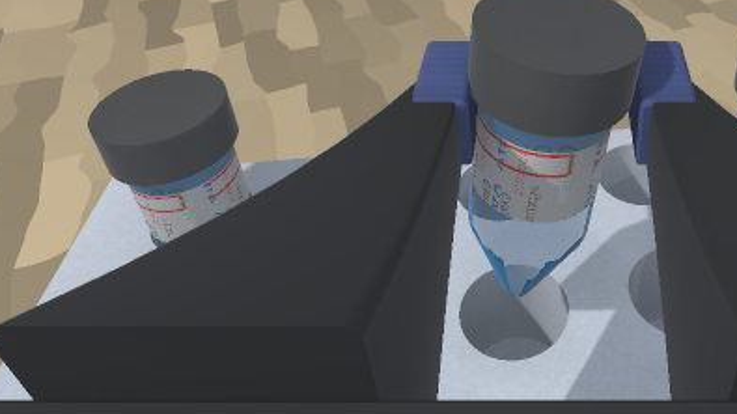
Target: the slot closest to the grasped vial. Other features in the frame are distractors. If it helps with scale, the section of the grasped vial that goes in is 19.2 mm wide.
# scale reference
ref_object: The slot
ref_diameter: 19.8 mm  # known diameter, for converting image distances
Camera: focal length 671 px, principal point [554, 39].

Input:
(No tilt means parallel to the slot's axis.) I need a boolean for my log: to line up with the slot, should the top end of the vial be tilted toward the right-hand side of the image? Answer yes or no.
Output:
no

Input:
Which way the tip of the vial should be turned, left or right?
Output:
It should be turned to the right.

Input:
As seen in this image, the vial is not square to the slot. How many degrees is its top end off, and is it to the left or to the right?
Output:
8 degrees, to the right

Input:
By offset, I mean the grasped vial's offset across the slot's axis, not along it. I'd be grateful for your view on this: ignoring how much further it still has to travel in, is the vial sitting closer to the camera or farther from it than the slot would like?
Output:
closer

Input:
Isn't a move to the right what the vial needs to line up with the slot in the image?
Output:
No

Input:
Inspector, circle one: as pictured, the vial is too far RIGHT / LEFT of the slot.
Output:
Right
